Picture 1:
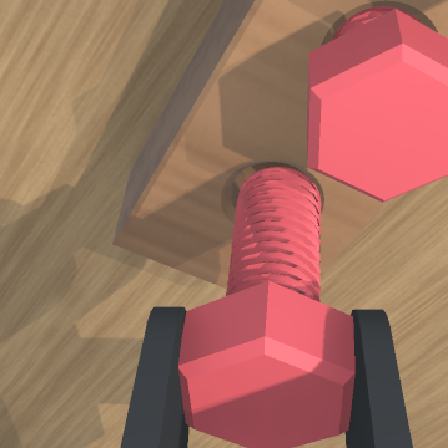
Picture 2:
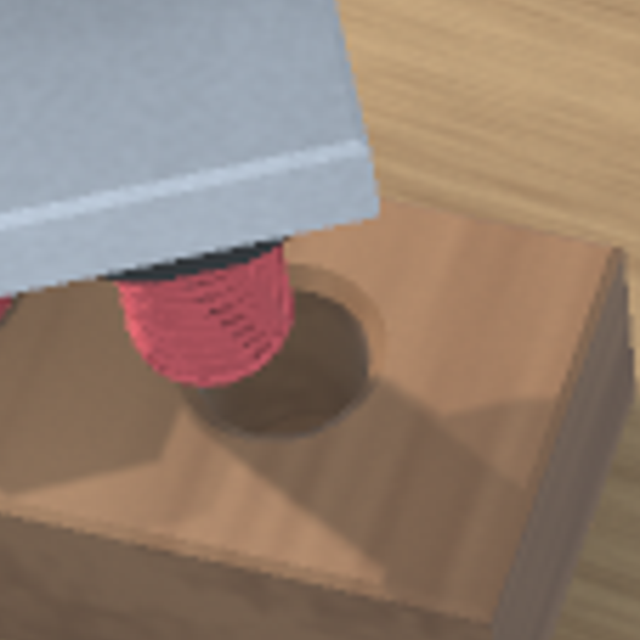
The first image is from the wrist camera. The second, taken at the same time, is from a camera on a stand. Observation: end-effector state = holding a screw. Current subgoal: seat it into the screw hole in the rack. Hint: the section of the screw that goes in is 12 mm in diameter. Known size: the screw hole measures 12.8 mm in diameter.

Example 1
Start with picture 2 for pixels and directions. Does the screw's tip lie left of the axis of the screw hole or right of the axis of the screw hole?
Left
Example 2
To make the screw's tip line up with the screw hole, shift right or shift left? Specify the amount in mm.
Right, 4 mm
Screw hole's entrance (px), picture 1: [272, 201]
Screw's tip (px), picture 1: [279, 197]
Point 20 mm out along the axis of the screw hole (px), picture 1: [269, 299]
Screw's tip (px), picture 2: [212, 320]
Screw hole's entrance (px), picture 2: [280, 351]
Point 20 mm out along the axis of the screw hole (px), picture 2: [249, 192]
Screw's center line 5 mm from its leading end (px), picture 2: [204, 283]
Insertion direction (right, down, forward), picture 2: [0.02, 0.65, 0.76]
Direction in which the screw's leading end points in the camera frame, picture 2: [0.01, 0.62, 0.78]
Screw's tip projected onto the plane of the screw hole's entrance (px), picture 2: [219, 353]
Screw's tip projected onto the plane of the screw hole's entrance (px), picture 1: [279, 178]
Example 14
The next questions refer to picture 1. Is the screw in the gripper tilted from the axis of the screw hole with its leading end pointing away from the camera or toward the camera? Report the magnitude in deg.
0°
